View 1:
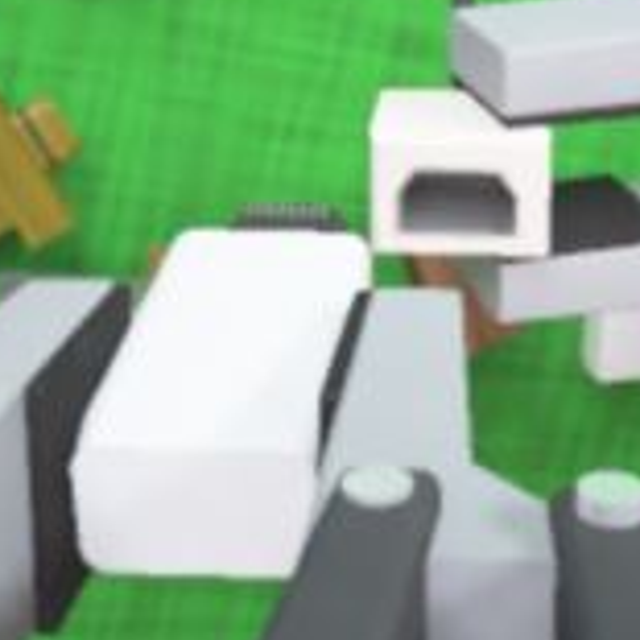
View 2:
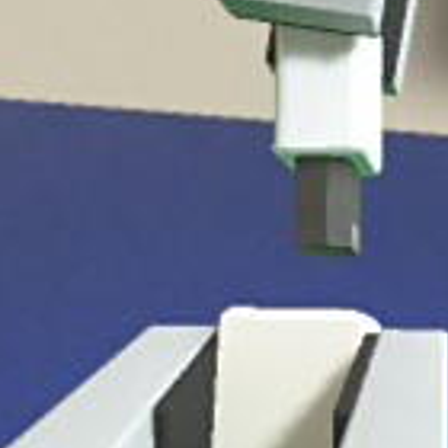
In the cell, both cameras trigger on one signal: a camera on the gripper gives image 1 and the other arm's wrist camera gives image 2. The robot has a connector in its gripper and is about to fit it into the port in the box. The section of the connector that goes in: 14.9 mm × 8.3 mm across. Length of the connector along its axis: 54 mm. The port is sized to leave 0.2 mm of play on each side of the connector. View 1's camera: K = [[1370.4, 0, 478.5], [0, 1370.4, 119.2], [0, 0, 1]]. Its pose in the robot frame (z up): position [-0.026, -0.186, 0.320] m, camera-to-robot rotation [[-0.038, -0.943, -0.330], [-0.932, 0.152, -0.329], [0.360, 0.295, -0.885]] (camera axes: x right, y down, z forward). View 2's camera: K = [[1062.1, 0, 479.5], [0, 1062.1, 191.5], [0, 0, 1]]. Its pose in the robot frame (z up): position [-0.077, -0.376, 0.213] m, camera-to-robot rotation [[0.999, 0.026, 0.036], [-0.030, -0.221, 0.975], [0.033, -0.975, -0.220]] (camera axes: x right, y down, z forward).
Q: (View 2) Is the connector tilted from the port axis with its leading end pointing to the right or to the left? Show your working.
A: Leading end at (328, 252)
30 mm back along its center line: (330, 64)
If it were straight, that would be at (336, 64)
The difference has a component of 6.0 px to the left
At about 6.37 px/mm, that's 6.0 / 6.37 = 0.9 mm
Its tail end leans asin(0.9 / 30) = 2° that way, so its leading end points to the right
=> Right

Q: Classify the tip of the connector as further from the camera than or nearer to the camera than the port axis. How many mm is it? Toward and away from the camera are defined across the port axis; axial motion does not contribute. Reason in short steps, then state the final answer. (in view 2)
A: View 2: leading end at (328, 252), port at (302, 314)
View 1: leading end at (291, 233), port at (456, 202)
Let g be the gap along the axis, d the offset away from view 2's camera, and s the offset to the right in view 2
s ≈ 3.3 mm
In view 2 it looks 9.6 mm out along the axis: 1.0 g - 0.05 d = 9.6
In view 1 it looks -19.8 mm across the axis (right is positive): -0.97 d - 0.24 s = -19.8
Solving: g = 10.6 mm, d = 19.6 mm
=> 19.6 mm further
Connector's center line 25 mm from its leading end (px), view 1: (256, 337)
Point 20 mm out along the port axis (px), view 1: (450, 269)
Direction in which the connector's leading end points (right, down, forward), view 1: [0.02, -0.36, 0.93]
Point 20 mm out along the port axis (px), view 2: (309, 168)
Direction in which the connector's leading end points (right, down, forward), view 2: [0.01, 0.99, -0.17]
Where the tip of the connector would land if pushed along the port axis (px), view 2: (325, 321)
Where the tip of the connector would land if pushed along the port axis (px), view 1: (303, 199)
